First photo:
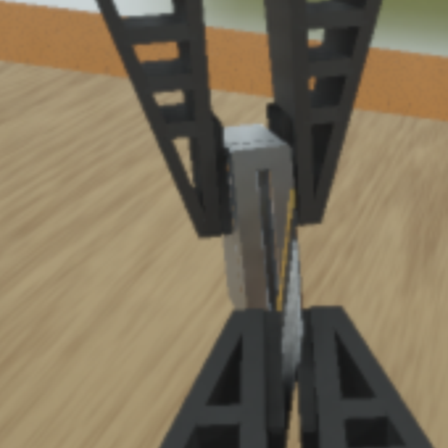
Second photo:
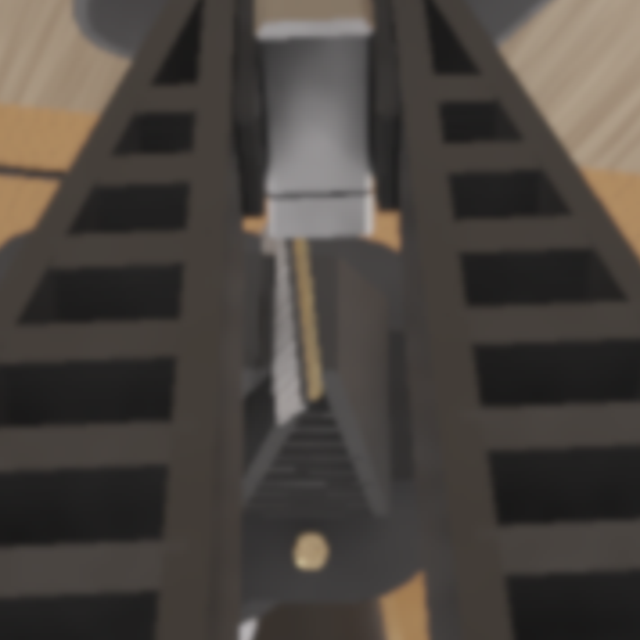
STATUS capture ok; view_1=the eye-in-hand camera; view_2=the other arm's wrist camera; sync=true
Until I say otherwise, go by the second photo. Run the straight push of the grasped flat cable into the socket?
Not yet. Swing the grasped flat cable's tail end 10° to the right and 25° nearer to the camera, pivoting on its leading end. Turn it 7° anticlockwise, as seen from its tail end. Move the grasped flat cable 1.4 mm to the right and 4.0 mm further from the camera. Then push it straight in.
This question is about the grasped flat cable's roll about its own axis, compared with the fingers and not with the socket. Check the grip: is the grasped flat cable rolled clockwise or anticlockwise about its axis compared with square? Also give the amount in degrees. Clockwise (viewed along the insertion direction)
clockwise, 7°
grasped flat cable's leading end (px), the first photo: [285, 255]
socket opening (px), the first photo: [269, 245]
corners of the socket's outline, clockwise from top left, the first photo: [257, 172], [268, 170], [281, 315], [271, 317]
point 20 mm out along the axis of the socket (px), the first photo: [297, 282]
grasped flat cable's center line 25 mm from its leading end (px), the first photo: [291, 402]
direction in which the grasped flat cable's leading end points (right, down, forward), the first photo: [-0.05, -0.65, 0.76]
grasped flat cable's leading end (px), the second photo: [308, 279]
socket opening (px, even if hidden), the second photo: [316, 105]
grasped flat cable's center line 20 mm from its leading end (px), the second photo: [277, 316]
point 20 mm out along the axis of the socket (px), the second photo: [321, 242]
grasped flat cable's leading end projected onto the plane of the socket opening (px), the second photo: [302, 139]
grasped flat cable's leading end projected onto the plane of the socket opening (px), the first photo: [258, 220]
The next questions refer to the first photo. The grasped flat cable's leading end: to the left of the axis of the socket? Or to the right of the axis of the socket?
left
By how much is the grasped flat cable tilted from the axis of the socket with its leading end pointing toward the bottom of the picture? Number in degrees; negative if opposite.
-25
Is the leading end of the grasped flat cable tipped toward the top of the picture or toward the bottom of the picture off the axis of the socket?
up
